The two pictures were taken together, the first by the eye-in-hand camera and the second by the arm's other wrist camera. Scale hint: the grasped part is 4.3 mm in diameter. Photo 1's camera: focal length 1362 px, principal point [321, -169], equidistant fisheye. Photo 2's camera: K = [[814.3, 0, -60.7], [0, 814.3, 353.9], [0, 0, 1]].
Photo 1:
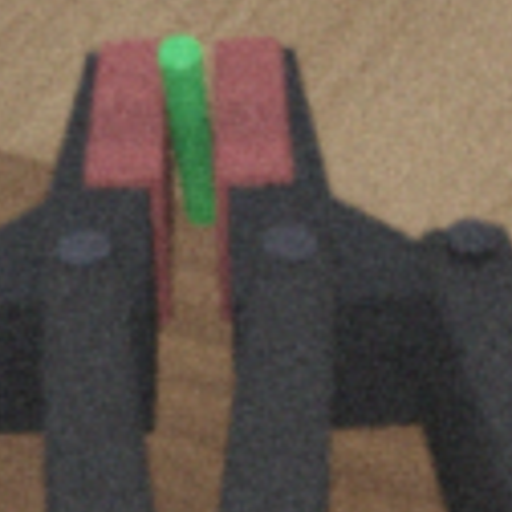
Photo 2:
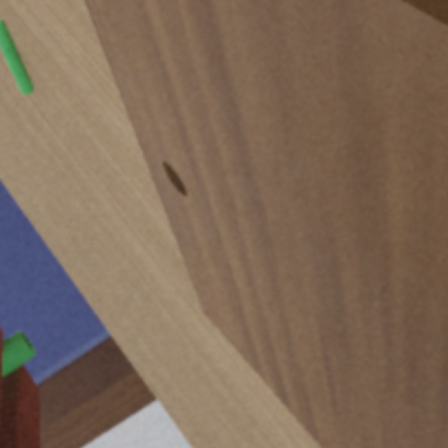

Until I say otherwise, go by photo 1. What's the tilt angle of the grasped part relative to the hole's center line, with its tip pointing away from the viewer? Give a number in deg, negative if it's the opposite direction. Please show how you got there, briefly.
Tip at [203, 212]
20 mm back along its center line: [187, 103]
If it were straight, that would be at [186, 103]
The difference has a component of 0.3 px away from the viewer
At about 7.76 px/mm, that's 0.3 / 7.76 = 0.0 mm
Its back end leans asin(0.0 / 20) = 0° that way
Final answer: 0
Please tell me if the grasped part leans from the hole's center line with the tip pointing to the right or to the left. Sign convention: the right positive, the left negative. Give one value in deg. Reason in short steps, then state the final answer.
Tip at [203, 212]
20 mm back along its center line: [187, 103]
If it were straight, that would be at [186, 103]
The difference has a component of 0.9 px to the right
At about 9.94 px/mm, that's 0.9 / 9.94 = 0.1 mm
Its back end leans asin(0.1 / 20) = 0° that way
Final answer: 0
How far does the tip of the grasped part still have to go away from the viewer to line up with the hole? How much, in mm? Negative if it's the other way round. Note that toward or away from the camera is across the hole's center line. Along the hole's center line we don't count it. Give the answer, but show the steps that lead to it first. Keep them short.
Photo 1: tip at [203, 212], hole at [257, 287]
Photo 2: tip at [29, 341], hole at [174, 178]
Let g be the gap along the axis, d the offset away from photo 1's camera, and s the offset to the right in photo 1
s ≈ -5.3 mm
In photo 1 it looks 9.1 mm out along the axis: 0.51 g + 0.86 d + 0.02 s = 9.1
In photo 2 it looks 28.3 mm out along the axis: 0.98 g + 0.2 d - 0.08 s = 28.3
Solving: g = 29.9 mm, d = -7.0 mm
Final answer: +7.0
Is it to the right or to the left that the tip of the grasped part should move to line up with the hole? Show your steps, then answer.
Tip at [203, 212], hole at [257, 287]
Gap along the axis ≈ 29.9 mm
Pushed straight in, it lands at [224, 338]
Its miss has a component of 40.3 px to the left
Scale that way ≈ 7.66 px/mm
Offset = 40.3 / 7.66 = 5.3 mm
Final answer: Right
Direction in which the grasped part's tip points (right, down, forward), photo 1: [0.02, 0.76, 0.65]
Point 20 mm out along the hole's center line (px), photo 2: [57, 258]
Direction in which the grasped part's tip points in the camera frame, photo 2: [0.82, -0.55, -0.13]
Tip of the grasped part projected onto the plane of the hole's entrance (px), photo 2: [211, 220]
